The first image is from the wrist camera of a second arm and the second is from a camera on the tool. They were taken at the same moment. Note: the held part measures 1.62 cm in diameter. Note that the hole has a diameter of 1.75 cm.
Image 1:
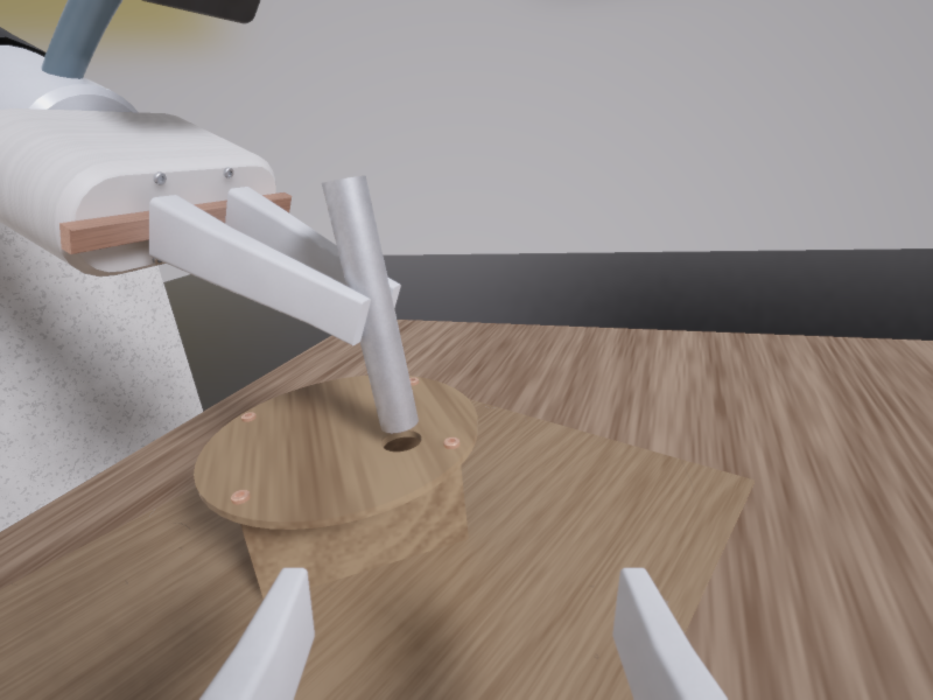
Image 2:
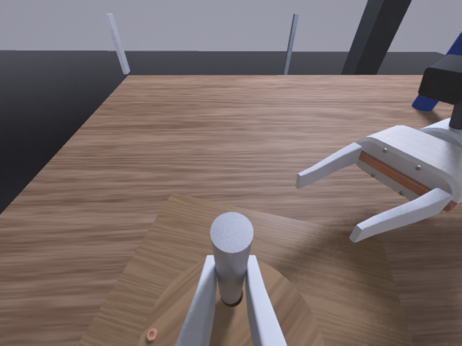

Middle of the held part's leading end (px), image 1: [399, 423]
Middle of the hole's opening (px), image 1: [401, 440]
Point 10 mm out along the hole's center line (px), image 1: [398, 420]
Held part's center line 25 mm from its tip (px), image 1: [387, 369]
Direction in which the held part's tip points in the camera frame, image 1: [0.16, 0.93, 0.33]
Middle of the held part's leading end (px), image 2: [230, 291]
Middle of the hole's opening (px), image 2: [231, 293]
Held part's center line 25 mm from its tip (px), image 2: [230, 282]
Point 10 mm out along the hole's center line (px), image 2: [231, 289]
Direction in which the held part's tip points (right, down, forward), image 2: [-0.01, 0.66, 0.75]
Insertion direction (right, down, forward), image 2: [-0.01, 0.72, 0.69]
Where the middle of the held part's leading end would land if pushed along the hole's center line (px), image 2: [230, 294]
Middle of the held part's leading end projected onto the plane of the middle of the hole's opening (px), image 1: [402, 439]

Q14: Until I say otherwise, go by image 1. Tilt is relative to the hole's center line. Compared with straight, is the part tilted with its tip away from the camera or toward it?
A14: It's tilted with its tip toward the camera.

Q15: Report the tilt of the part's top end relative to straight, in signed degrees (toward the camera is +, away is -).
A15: -3°

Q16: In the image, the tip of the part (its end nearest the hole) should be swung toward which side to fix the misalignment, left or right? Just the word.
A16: left

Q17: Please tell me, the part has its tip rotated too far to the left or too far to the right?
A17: Too far to the right.

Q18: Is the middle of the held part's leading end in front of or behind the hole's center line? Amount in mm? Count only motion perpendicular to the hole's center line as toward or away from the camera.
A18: Behind, 1.0 mm
